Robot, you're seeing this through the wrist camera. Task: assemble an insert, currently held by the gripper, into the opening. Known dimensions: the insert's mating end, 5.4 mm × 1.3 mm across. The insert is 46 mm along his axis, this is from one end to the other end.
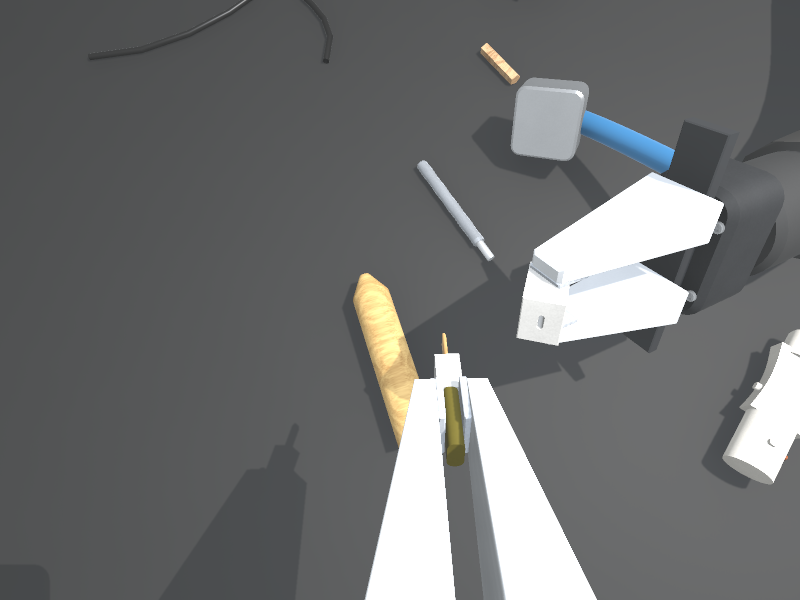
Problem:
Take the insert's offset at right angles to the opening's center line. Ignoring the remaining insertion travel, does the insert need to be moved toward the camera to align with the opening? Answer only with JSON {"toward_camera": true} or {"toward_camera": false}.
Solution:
{"toward_camera": false}

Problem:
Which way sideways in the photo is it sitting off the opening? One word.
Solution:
left

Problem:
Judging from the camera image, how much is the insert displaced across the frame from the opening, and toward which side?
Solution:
30.7 mm toward the left

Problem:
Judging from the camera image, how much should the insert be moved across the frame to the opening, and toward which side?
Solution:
30.7 mm toward the right

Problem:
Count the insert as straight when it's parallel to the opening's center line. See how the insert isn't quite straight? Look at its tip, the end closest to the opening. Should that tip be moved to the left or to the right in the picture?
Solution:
Right

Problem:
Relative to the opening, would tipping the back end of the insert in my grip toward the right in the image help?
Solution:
No
